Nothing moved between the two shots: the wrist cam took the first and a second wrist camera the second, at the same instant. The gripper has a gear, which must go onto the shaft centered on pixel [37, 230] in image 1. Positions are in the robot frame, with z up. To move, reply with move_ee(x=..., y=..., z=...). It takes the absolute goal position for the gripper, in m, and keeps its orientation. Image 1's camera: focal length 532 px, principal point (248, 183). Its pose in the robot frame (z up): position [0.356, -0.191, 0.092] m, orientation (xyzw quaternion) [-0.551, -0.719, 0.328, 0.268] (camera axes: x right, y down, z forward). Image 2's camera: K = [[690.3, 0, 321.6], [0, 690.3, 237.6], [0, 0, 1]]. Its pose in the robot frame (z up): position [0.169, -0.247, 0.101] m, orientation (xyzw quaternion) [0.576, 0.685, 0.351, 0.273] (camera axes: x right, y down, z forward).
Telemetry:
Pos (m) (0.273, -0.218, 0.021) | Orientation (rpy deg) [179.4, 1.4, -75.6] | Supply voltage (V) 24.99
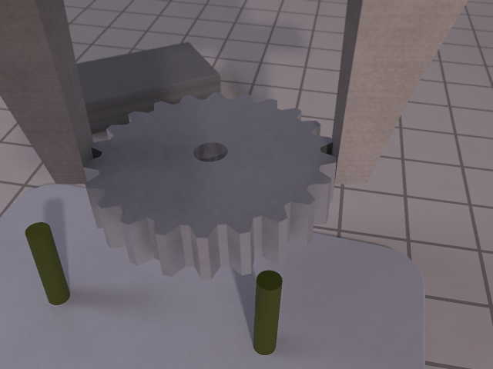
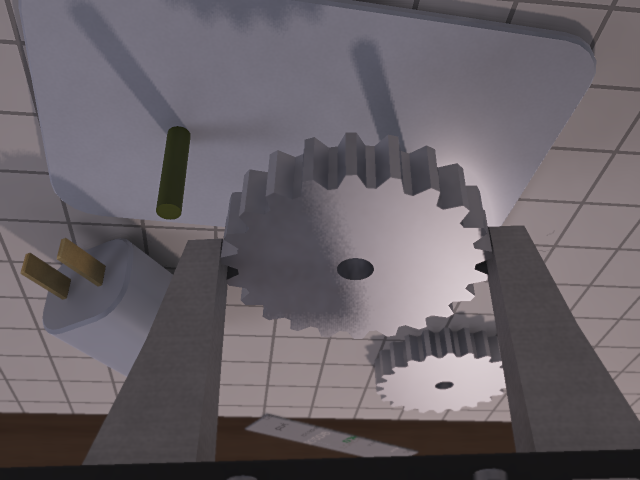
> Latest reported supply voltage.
24.99 V
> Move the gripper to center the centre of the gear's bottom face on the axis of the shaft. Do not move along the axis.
move_ee(x=0.286, y=-0.255, z=0.021)
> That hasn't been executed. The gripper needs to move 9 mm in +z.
move_ee(x=0.273, y=-0.218, z=0.030)
